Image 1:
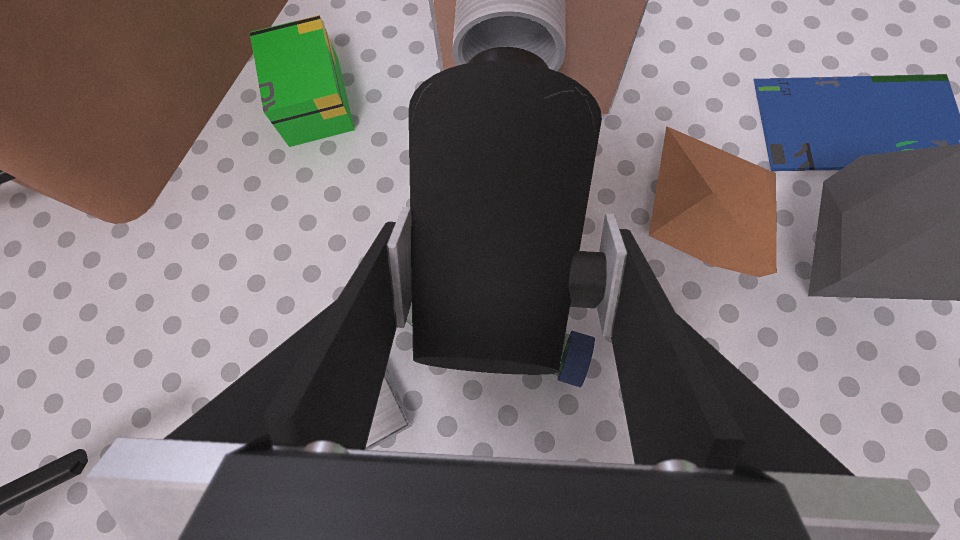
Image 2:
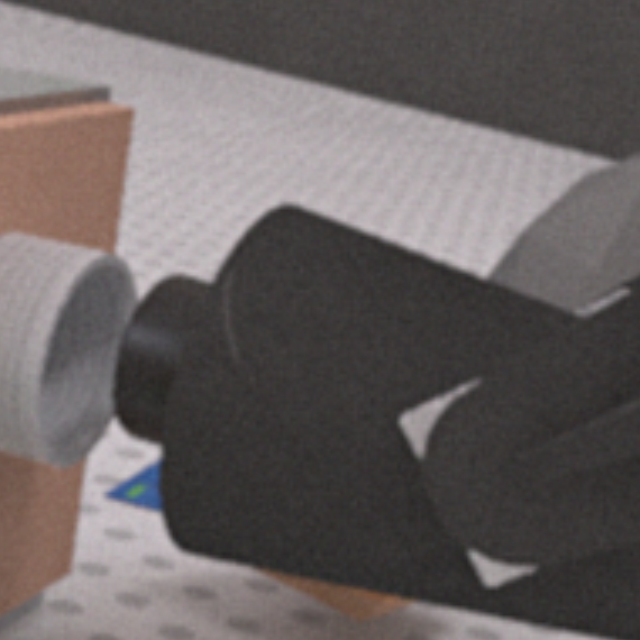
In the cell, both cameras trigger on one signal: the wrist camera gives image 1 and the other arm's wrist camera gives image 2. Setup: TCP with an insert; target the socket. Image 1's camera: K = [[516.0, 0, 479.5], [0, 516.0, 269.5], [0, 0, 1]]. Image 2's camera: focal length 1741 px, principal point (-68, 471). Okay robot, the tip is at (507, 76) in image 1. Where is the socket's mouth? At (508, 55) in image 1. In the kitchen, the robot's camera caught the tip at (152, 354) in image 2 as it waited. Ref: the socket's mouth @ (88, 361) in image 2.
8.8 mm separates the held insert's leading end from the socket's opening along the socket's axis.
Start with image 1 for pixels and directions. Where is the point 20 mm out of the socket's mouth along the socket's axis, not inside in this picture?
(505, 122)
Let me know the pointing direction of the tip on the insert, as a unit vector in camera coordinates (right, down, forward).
[0.08, -0.96, 0.27]
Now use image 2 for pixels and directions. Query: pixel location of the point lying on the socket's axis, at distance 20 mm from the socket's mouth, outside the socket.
(229, 398)
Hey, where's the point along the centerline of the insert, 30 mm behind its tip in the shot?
(372, 419)
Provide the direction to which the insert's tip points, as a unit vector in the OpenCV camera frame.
[-0.82, -0.29, 0.49]
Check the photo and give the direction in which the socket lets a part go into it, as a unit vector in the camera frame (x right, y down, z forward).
[-0.84, -0.26, 0.47]
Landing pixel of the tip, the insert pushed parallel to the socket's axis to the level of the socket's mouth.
(92, 339)
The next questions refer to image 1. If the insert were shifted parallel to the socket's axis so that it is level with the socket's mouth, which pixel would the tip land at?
(508, 46)
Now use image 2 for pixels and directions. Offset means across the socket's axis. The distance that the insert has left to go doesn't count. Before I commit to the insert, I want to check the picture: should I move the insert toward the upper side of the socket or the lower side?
Move it toward the lower side in the picture.
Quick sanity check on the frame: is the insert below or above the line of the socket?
Above
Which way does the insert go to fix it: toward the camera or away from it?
Away from the camera, 0.9 mm.
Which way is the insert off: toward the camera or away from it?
Toward the camera, 0.9 mm.
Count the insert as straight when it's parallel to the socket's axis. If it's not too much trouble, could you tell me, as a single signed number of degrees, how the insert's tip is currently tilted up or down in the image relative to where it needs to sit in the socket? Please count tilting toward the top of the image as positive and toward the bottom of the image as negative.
+2°
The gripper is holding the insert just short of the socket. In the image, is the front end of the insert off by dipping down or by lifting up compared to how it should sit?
up
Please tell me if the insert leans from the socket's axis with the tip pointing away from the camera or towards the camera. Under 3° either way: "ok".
ok
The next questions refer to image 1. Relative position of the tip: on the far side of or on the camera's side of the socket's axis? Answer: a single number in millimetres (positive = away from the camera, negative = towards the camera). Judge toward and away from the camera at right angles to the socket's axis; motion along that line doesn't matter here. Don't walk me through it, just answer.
-3.0
